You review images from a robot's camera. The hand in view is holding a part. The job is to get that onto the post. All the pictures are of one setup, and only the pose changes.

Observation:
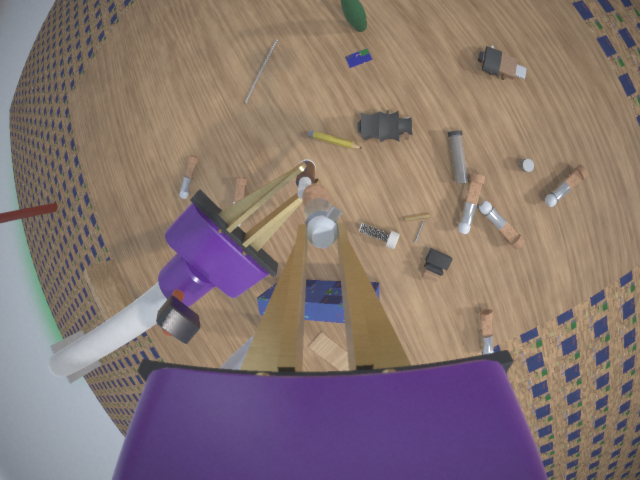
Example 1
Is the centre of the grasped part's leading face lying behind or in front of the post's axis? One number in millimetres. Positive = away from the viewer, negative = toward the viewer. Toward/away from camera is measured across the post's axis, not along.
+0.2

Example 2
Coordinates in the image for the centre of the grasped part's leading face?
(315, 195)

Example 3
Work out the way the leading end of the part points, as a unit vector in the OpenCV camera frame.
[-0.06, -0.40, 0.91]

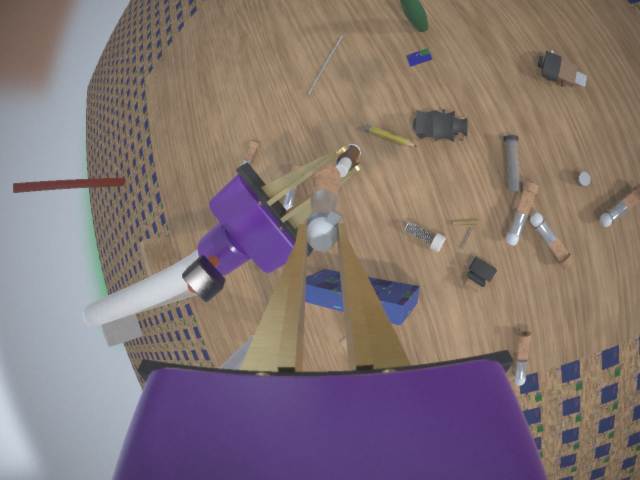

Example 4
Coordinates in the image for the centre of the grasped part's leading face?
(327, 176)

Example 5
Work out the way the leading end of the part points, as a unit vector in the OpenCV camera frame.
[0.06, -0.60, 0.80]

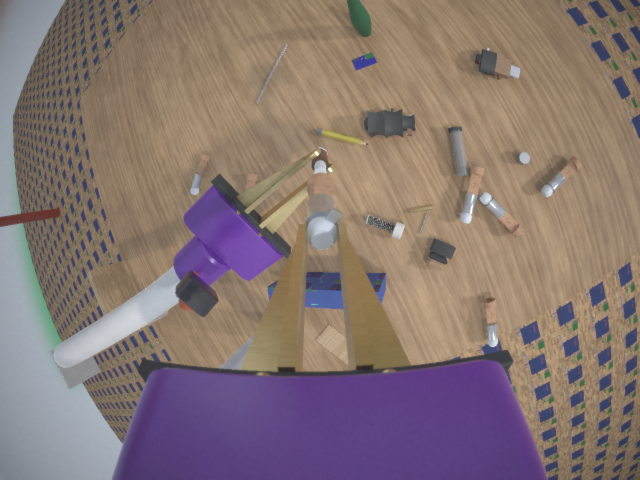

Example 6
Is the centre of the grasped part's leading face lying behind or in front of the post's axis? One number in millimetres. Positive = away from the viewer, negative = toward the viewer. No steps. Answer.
0.0

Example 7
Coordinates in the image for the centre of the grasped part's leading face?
(320, 184)

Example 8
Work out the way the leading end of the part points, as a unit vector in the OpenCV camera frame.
[-0.01, -0.52, 0.86]

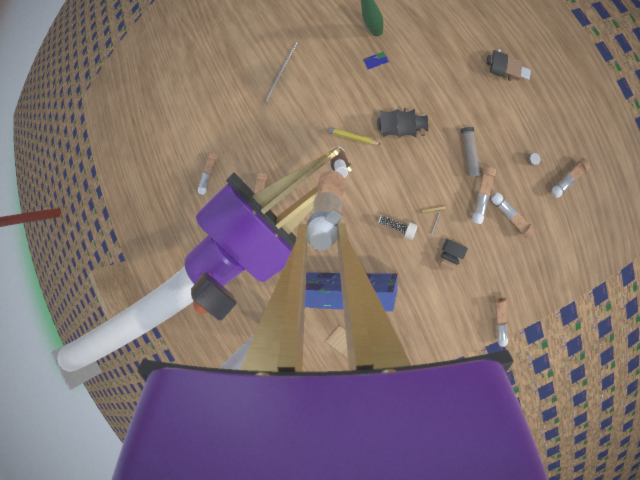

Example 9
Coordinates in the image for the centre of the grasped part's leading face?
(331, 182)

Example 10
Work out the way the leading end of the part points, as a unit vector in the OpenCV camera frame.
[0.11, -0.54, 0.84]

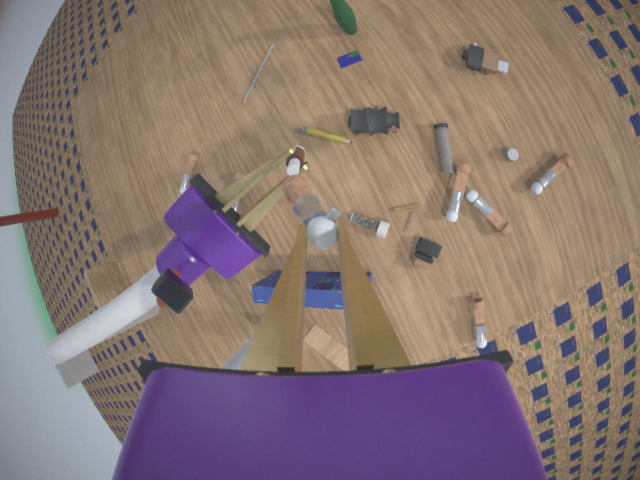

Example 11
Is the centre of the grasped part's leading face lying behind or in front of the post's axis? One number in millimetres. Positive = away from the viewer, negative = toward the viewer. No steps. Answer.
+2.0

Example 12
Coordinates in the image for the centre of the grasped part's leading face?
(295, 187)

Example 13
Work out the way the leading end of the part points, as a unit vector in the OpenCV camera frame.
[-0.27, -0.49, 0.83]

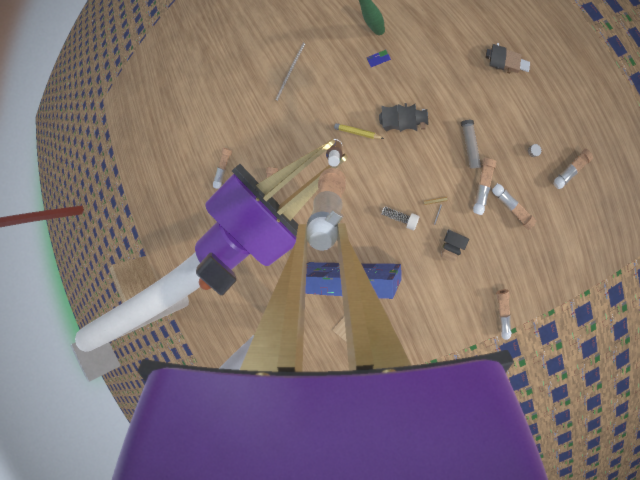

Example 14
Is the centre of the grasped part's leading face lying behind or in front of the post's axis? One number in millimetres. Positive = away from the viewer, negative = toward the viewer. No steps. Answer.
+1.5

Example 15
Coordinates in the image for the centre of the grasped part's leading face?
(332, 180)

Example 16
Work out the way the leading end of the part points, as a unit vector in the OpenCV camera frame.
[0.12, -0.56, 0.82]

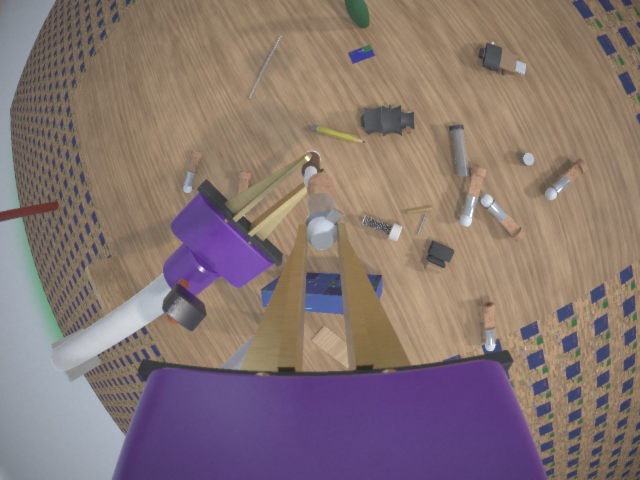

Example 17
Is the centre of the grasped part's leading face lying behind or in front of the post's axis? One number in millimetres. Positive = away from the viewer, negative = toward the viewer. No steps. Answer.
-2.0

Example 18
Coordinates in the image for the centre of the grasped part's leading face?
(320, 184)

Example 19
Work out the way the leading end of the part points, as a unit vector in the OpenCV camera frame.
[-0.01, -0.52, 0.86]

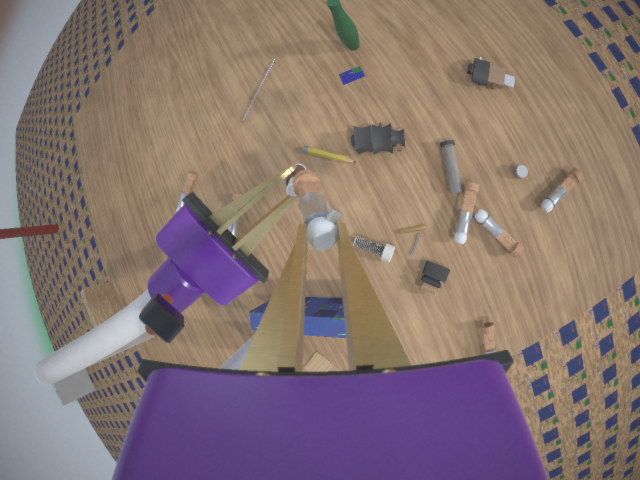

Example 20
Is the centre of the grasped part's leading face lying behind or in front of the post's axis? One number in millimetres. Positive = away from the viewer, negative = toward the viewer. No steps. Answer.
-10.5

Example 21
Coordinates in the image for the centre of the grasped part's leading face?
(305, 182)

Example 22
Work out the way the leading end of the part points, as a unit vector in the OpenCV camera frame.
[-0.16, -0.55, 0.82]
